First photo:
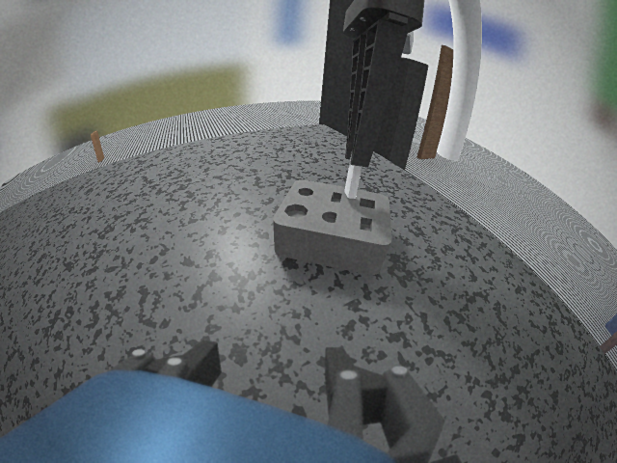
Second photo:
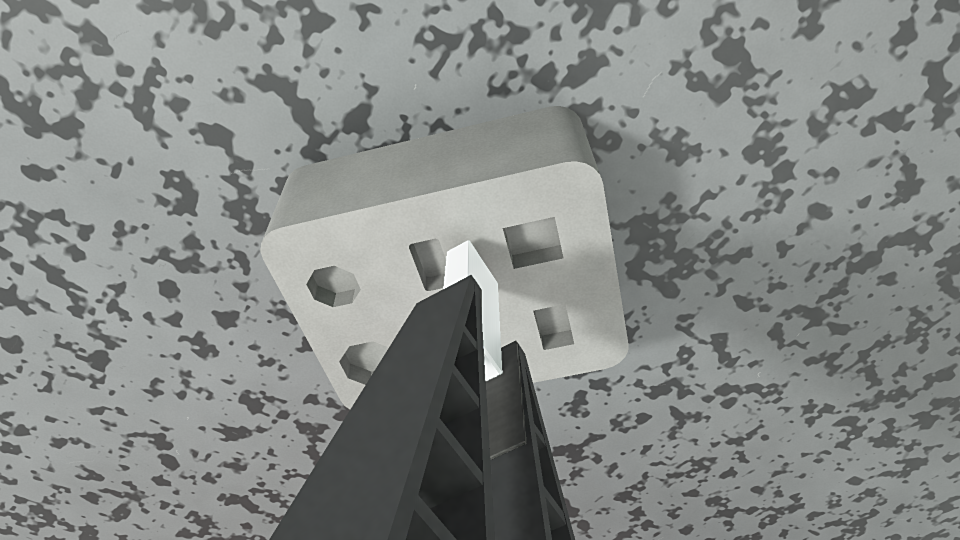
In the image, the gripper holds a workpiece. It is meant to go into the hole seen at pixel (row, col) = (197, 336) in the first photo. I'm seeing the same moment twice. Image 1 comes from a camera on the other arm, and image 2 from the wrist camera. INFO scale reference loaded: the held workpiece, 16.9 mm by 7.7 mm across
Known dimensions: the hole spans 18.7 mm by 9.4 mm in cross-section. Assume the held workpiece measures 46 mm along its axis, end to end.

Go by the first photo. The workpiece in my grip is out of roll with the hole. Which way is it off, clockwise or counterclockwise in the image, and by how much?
Counterclockwise, by 17°.
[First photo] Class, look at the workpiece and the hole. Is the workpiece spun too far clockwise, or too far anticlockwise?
anticlockwise
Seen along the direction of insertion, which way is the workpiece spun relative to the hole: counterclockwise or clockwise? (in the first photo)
It's spun counterclockwise.
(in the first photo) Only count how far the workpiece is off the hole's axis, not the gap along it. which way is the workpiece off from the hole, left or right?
right
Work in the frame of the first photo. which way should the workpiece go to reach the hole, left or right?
left
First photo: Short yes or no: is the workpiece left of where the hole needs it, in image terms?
No
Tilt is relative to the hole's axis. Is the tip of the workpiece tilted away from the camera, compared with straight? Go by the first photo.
No
